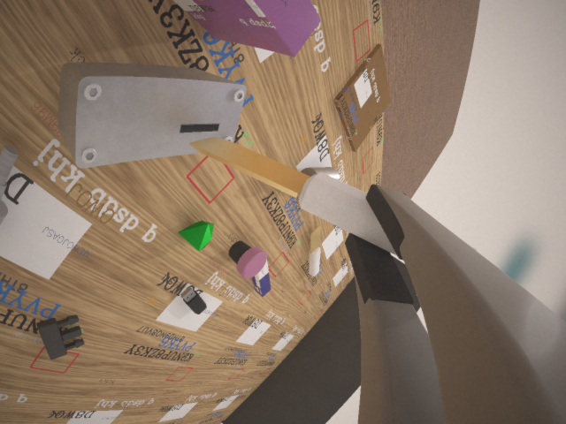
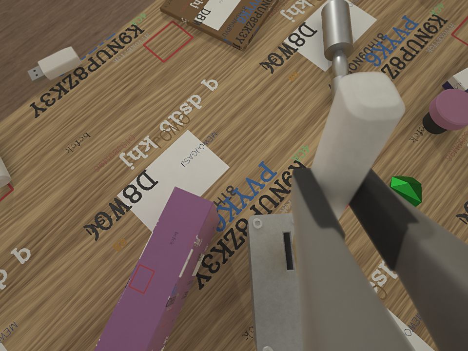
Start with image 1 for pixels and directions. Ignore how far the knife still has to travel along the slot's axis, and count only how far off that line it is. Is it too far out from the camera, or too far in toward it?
Too far in toward the camera, 4 mm.
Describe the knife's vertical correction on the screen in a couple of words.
Move it up
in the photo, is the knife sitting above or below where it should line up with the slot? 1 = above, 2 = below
2
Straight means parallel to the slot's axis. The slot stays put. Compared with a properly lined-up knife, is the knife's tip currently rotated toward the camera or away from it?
The tip is rotated 15° toward the camera.
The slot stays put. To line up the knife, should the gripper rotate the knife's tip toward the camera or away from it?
Rotate the tip 15° away from the camera.
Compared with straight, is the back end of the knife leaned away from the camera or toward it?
Away from the camera
